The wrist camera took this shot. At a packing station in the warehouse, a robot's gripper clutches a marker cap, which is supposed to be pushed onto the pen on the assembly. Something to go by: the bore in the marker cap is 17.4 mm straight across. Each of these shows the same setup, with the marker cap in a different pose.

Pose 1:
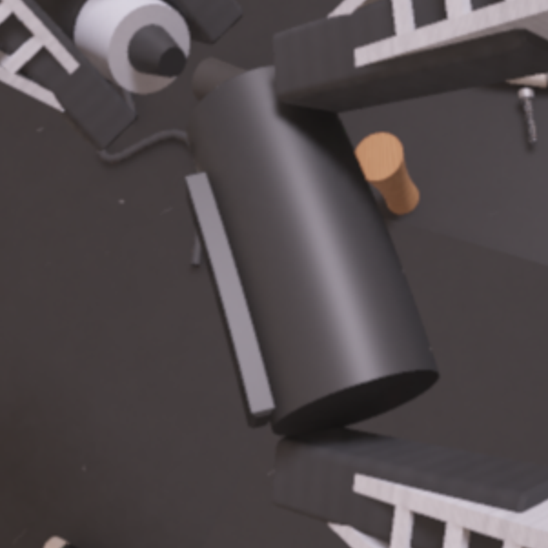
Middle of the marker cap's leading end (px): (256, 114)
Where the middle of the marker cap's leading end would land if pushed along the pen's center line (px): (195, 77)
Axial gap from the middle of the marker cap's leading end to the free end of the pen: 15.4 mm

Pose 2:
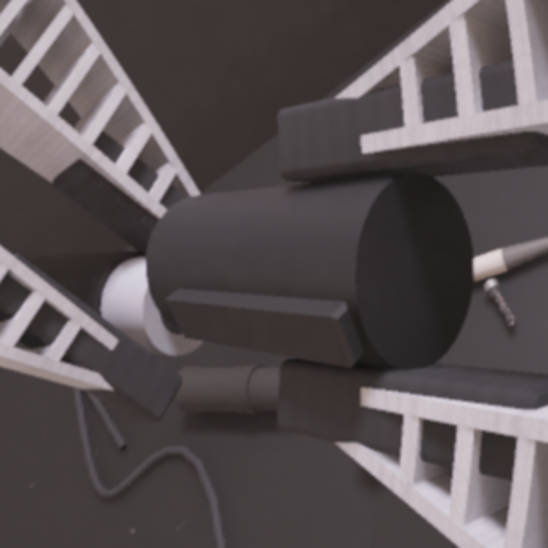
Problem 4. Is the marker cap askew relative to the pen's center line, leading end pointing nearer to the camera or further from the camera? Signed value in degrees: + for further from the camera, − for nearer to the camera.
5
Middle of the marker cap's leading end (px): (203, 265)
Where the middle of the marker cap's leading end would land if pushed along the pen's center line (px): (198, 265)
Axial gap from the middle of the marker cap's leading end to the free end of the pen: 1.1 mm

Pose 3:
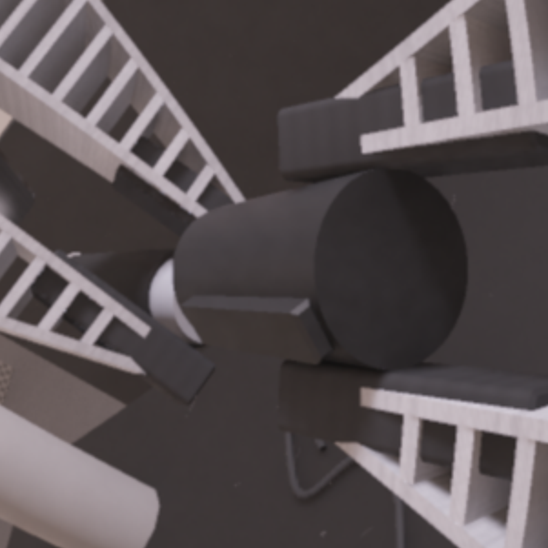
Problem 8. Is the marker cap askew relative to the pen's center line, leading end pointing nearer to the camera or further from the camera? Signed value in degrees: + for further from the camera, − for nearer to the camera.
-1
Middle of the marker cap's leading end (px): (234, 274)
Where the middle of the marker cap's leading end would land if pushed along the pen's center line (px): (216, 274)
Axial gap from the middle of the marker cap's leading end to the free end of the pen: 7.2 mm

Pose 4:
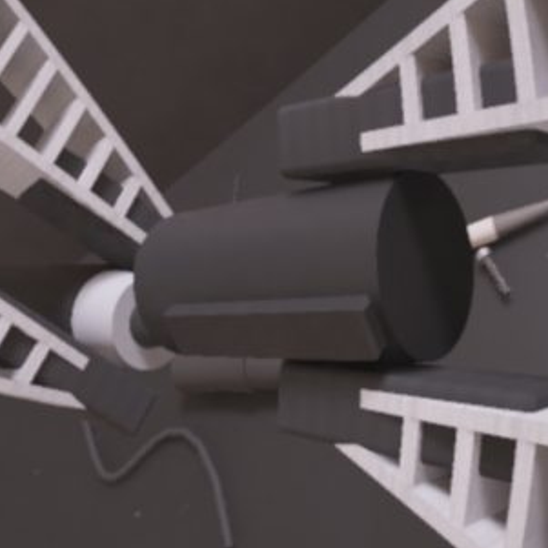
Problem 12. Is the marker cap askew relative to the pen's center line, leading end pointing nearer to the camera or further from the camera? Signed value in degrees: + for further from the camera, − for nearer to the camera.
-1
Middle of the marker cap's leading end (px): (187, 284)
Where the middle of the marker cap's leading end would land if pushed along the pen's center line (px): (175, 283)
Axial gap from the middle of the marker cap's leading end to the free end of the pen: 2.8 mm

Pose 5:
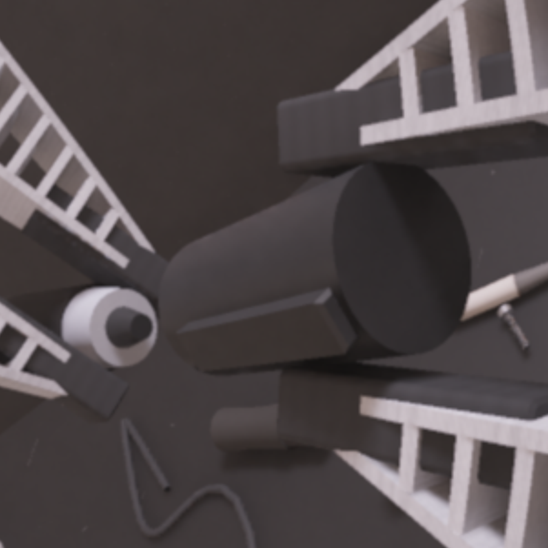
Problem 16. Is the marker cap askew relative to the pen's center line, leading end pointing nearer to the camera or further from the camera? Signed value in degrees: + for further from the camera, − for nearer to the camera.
6
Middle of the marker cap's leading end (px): (219, 306)
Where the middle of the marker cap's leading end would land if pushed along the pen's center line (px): (126, 313)
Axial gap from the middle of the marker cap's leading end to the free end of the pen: 28.0 mm

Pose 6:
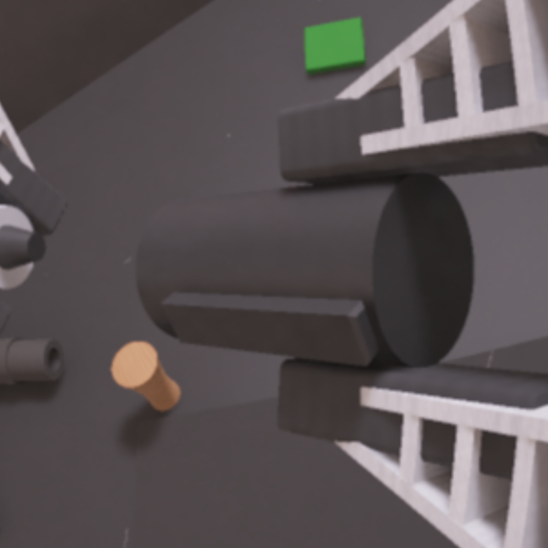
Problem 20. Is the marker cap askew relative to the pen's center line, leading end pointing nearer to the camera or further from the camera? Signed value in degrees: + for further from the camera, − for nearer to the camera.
20
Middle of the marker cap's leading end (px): (191, 269)
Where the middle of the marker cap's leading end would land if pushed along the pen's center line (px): (36, 266)
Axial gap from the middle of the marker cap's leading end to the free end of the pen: 30.1 mm

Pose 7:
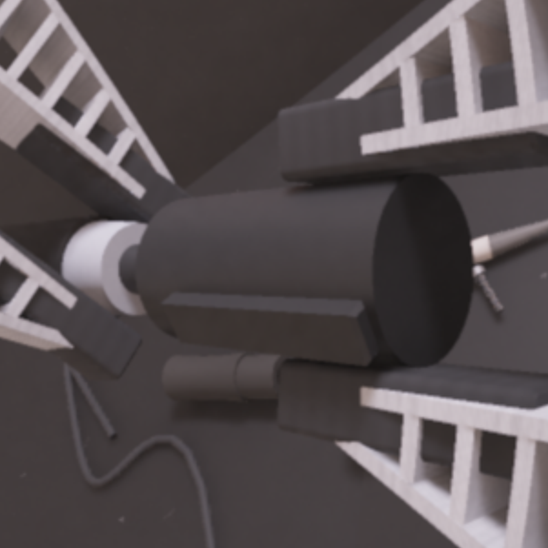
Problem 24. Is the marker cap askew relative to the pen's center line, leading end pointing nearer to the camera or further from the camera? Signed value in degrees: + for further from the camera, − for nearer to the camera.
0
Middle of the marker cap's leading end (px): (191, 269)
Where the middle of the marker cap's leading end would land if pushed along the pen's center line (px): (164, 269)
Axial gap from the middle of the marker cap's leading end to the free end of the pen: 6.3 mm

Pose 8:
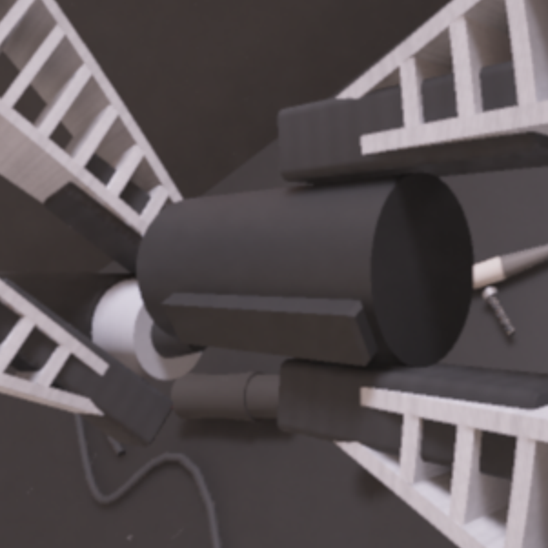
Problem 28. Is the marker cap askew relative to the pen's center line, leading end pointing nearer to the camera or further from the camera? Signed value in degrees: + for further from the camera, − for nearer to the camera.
1
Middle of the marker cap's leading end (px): (192, 269)
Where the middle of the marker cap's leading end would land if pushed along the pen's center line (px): (189, 269)
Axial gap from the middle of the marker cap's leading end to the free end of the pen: 0.7 mm
